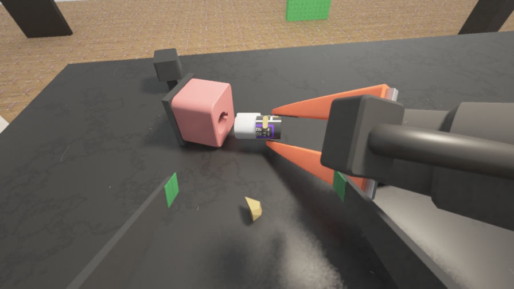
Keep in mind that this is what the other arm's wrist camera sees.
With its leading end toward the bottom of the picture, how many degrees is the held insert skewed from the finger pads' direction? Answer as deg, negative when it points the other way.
9
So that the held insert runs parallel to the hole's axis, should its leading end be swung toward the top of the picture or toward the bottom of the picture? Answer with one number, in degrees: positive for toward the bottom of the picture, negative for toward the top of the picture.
-10
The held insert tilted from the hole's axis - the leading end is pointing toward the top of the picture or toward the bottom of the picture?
Down
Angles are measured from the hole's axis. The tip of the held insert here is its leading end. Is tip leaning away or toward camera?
toward
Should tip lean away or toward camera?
away
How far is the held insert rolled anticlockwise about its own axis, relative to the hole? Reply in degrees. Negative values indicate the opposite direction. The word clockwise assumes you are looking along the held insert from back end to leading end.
25
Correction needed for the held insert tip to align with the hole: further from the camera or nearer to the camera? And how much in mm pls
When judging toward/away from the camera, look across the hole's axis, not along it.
Can't tell exactly from this view: probably between 6.0 mm nearer and 8.0 mm further. I'd look again from closer, or from another side.
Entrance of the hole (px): (222,122)
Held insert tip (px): (236,127)
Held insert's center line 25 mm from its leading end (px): (257,127)
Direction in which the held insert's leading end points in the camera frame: [-0.99, -0.02, 0.11]
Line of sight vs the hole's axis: 69°
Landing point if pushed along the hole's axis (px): (222,124)
